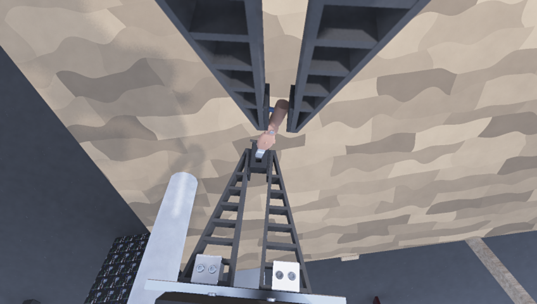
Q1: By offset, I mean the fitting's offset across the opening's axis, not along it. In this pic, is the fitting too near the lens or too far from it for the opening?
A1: Too near
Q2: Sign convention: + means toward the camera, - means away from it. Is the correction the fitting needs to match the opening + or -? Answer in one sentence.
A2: The correction is -.
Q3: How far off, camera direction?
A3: 3.0 mm too close to the camera.
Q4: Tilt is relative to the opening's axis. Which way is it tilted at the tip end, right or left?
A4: left
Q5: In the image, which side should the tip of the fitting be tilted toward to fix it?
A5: Right
